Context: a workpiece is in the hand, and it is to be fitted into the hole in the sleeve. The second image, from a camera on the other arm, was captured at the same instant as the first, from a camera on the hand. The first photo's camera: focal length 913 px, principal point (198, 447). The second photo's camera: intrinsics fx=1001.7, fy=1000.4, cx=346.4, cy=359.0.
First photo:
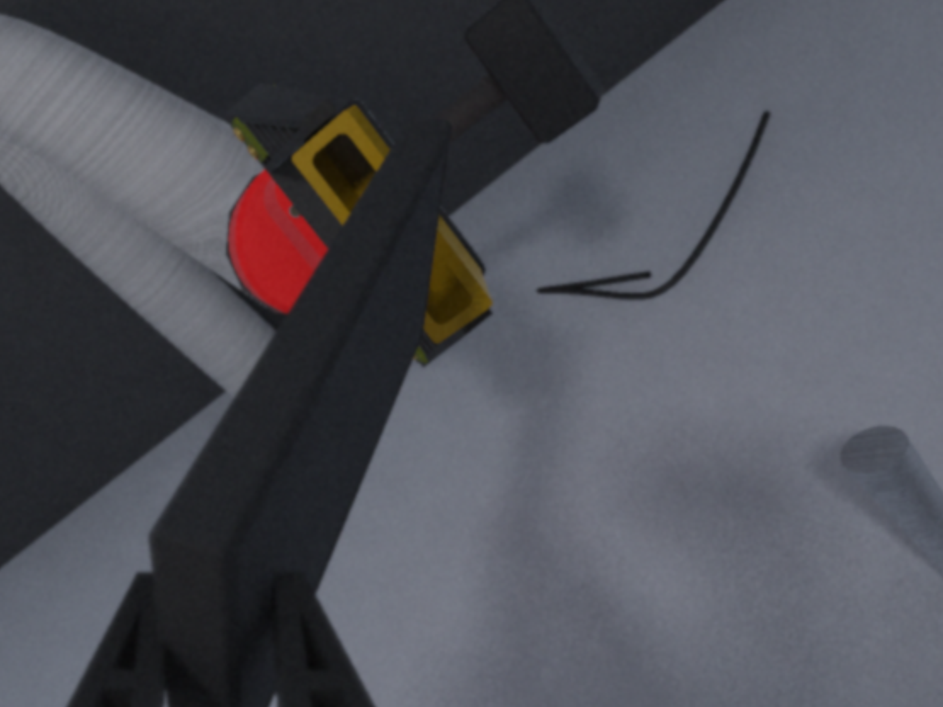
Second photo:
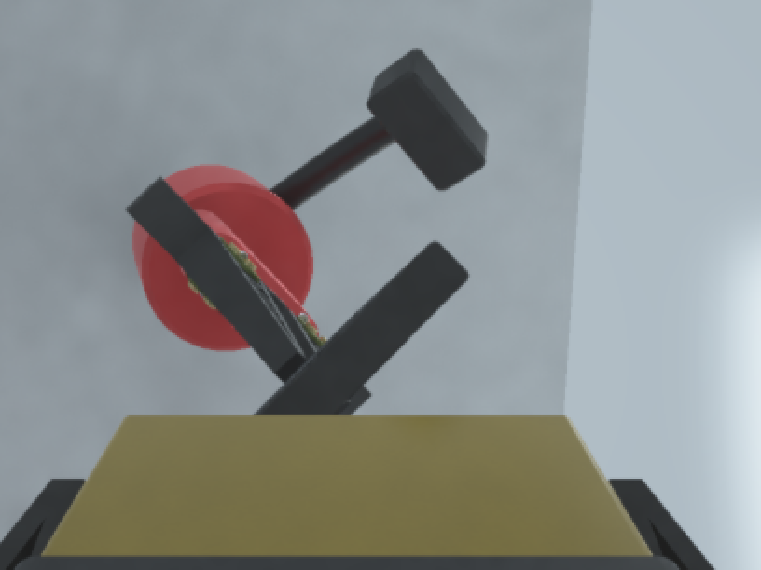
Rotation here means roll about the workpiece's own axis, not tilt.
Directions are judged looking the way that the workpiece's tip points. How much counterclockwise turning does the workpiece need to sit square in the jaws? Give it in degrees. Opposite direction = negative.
-2
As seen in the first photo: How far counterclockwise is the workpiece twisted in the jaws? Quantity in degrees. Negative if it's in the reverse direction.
2
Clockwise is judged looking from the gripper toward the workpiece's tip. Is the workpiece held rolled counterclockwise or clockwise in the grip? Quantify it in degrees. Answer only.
2° counterclockwise
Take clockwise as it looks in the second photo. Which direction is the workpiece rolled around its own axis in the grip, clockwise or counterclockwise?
Clockwise
